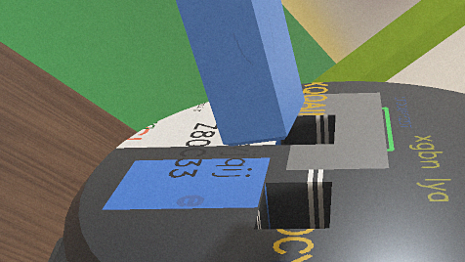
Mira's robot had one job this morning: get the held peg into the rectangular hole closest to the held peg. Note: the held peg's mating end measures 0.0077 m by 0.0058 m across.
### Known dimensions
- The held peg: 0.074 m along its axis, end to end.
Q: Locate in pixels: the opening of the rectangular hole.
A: (295, 204)

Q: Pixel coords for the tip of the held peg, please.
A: (267, 126)

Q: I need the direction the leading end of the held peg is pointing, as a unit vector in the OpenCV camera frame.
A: [0.21, 0.82, 0.53]

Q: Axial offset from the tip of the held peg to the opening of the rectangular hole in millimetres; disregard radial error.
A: 8 mm

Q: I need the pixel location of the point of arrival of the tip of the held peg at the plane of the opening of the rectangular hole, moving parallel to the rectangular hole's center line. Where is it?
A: (274, 201)

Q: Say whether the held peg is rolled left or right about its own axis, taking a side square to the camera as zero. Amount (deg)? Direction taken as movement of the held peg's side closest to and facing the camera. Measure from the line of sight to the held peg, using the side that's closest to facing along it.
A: left, 20 degrees

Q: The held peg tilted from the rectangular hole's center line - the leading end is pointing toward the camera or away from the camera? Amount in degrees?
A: toward, 1 degree

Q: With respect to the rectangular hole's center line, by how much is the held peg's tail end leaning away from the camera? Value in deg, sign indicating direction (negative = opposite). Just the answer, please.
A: 1

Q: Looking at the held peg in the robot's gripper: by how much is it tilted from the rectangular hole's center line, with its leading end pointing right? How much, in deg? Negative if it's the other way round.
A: 10

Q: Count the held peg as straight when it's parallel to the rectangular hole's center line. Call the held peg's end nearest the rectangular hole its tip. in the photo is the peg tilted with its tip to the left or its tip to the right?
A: right

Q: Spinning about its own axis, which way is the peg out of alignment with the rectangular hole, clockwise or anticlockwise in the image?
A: It's out clockwise.

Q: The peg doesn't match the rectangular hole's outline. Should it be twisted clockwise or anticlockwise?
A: anticlockwise

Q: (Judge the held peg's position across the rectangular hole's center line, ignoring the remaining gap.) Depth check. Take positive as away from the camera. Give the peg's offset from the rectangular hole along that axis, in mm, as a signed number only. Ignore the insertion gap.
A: +1

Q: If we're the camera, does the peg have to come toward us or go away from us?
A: toward us

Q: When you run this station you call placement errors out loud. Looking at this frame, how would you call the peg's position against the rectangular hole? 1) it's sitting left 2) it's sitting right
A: 1

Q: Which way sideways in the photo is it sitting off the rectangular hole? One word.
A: left

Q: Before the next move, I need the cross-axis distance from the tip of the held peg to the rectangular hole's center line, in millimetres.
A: 2 mm
